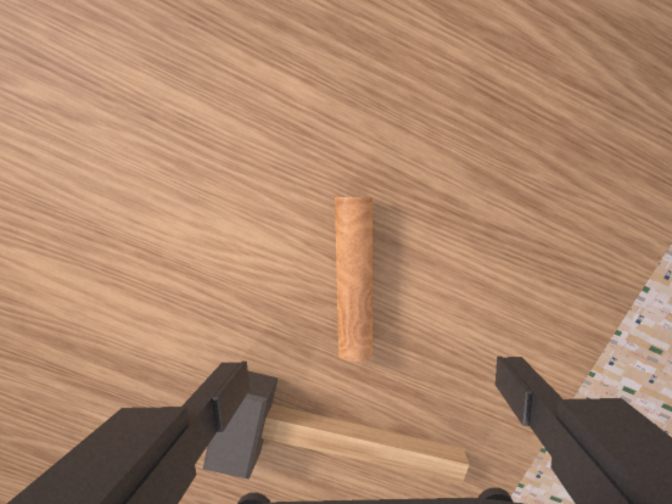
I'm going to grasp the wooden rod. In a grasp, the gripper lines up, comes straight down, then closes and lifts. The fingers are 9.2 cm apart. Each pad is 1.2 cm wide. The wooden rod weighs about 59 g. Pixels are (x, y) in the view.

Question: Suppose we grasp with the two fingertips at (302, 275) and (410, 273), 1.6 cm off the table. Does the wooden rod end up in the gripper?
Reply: Yes
